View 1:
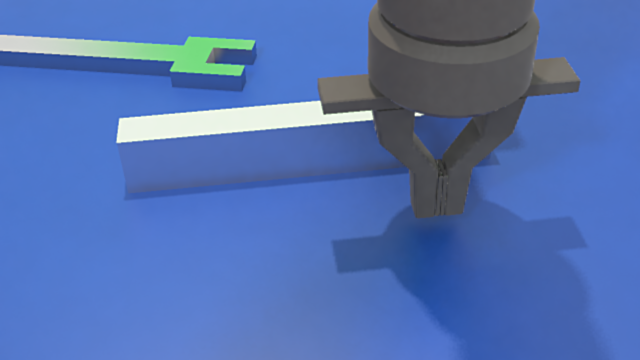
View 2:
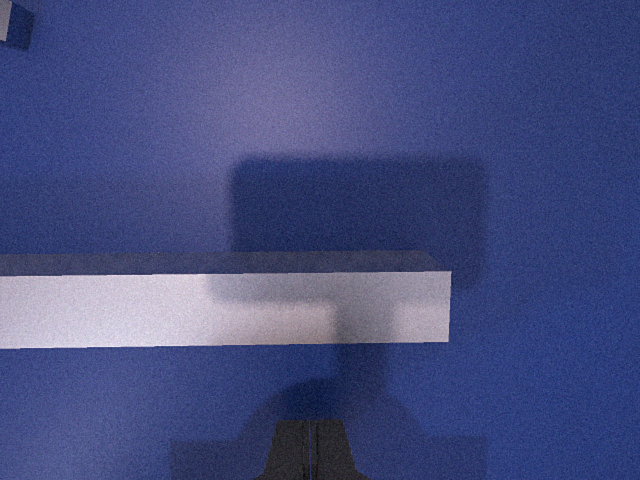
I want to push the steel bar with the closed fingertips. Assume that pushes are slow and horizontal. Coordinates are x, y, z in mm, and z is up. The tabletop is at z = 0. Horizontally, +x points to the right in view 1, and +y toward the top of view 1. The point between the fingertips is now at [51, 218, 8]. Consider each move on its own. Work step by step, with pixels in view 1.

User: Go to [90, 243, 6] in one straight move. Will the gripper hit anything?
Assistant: Path of the gripper's tip: [436, 206] to [515, 172]
Height above the table: 8 mm to 6 mm
Nothing is in the way.
Answer: No.

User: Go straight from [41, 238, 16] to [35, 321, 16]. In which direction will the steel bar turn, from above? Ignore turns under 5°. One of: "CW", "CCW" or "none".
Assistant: Center of mass: [309, 139]
Path: [410, 164] to [385, 67]
Looking along the push, its line passes 44 mm right of the center of mass.
Pushing on the right turns it counterclockwise.
Answer: CCW

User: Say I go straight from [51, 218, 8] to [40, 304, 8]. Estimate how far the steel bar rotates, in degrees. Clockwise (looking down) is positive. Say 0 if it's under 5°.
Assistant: Center of mass: [309, 139]
Path: [436, 206] to [397, 96]
Looking along the push, its line passes 50 mm right of the center of mass.
Pushing on the right turns it counterclockwise.
Answer: -31

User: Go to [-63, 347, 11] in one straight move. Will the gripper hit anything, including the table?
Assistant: Path of the gripper's tip: [436, 206] to [206, 53]
Height above the table: 8 mm to 11 mm
After 40 mm, a finger hits the steel bar at [376, 155].
Answer: Yes.

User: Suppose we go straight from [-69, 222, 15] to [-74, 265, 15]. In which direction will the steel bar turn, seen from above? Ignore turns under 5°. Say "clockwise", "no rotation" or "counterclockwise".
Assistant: Center of mass: [309, 139]
Path: [160, 193] to [163, 134]
Looking along the push, its line passes 68 mm left of the center of mass.
Pushing on the left turns it clockwise.
Answer: clockwise
